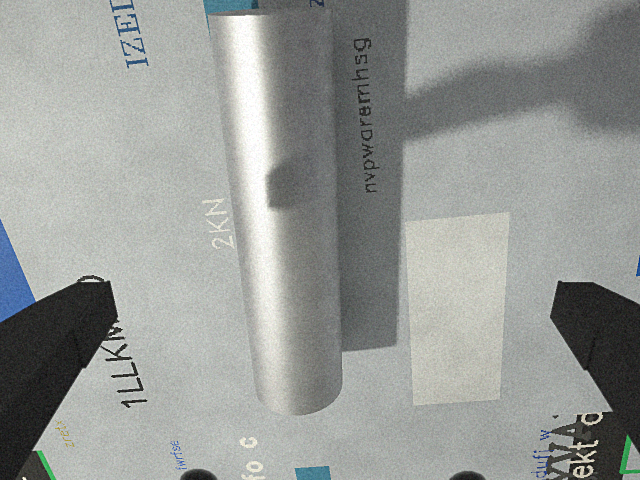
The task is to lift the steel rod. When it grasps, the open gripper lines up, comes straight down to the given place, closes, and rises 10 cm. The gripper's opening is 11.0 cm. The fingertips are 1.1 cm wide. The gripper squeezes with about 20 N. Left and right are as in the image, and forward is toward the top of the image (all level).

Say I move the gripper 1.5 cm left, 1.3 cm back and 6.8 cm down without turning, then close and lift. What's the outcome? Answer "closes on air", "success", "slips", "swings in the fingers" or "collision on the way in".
success
